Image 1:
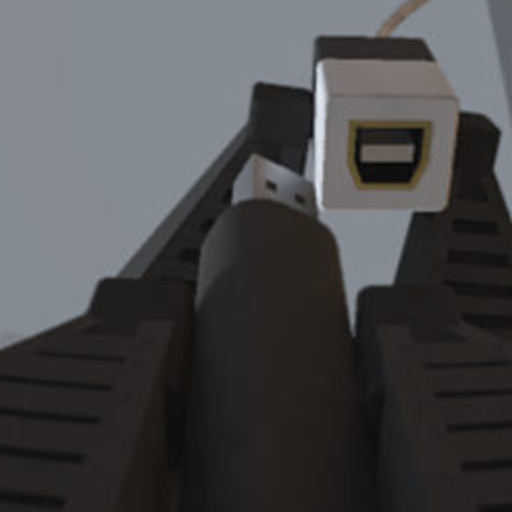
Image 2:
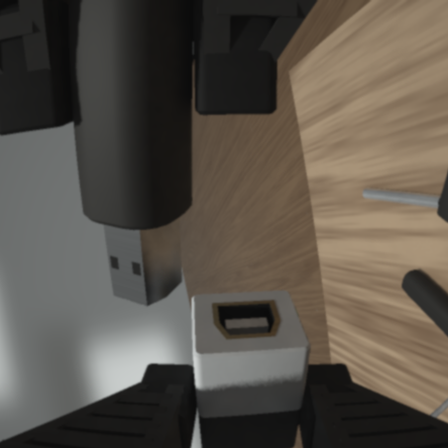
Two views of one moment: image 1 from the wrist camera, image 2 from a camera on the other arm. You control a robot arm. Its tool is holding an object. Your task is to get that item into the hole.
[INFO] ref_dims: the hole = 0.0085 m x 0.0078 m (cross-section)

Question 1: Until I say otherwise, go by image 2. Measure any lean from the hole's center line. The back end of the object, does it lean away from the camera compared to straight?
No
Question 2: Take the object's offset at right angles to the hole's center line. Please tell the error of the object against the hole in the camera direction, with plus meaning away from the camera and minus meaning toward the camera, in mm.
-1.3 mm
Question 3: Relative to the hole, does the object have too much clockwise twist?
Yes.
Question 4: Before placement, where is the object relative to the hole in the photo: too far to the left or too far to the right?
It's too far to the left.
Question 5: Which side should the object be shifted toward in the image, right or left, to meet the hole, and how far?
Right, 14.7 mm
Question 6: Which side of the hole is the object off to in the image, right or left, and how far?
Left, 14.7 mm
